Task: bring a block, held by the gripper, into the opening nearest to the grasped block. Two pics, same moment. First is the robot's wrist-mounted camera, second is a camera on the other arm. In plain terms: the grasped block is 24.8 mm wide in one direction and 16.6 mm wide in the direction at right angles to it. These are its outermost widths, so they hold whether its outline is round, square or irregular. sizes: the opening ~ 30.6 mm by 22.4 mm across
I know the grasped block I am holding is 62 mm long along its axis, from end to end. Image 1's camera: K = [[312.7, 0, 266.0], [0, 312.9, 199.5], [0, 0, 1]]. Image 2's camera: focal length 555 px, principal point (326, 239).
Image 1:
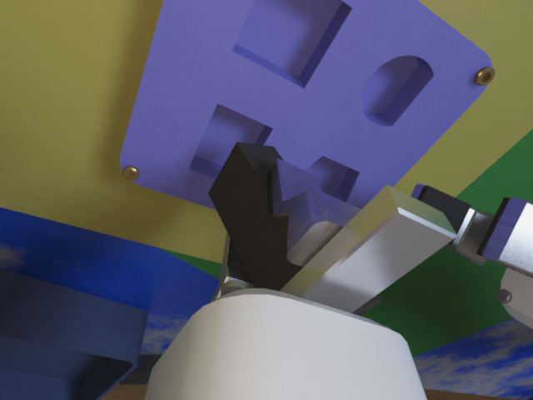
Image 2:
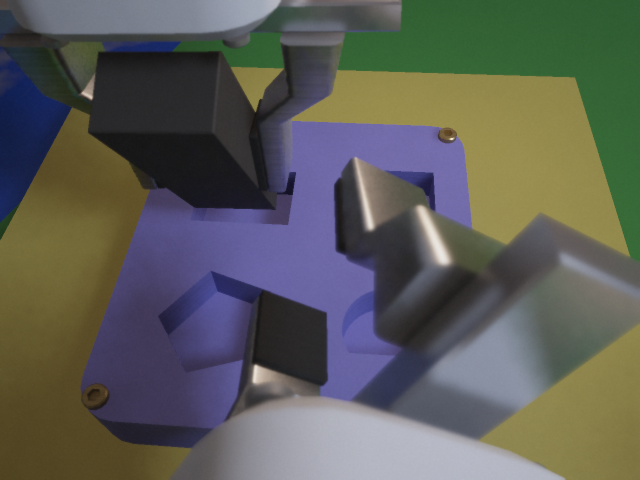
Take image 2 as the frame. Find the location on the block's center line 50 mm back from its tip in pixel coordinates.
(177, 116)
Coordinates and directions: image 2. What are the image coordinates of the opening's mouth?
(244, 195)
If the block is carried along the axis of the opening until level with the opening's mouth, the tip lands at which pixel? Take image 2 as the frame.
(242, 205)
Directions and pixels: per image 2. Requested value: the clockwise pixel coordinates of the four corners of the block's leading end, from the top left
(199, 154), (279, 156), (276, 210), (194, 207)
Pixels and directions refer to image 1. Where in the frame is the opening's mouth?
(229, 149)
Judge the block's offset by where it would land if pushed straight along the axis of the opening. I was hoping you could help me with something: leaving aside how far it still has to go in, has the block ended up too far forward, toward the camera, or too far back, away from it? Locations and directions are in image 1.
back
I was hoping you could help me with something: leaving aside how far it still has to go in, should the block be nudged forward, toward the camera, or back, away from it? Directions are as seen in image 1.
forward
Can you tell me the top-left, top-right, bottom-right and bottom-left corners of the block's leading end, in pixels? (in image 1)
(236, 141), (273, 145), (243, 192), (207, 192)
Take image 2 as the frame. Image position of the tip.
(237, 181)
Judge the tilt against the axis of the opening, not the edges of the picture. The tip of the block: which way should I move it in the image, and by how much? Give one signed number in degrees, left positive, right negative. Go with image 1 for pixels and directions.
-23.3°
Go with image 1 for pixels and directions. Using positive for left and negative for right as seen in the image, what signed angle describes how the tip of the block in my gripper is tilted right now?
23.3°
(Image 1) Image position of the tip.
(240, 169)
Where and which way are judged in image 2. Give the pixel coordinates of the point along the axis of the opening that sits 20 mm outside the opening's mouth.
(235, 149)
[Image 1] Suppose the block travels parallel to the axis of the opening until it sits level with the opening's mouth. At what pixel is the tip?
(239, 153)
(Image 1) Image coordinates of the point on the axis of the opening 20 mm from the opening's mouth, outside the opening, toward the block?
(229, 180)
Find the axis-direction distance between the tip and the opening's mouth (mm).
10.9 mm
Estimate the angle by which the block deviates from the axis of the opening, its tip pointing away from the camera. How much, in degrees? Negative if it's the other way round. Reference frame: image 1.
-14.6
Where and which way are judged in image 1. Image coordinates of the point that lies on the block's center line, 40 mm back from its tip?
(294, 261)
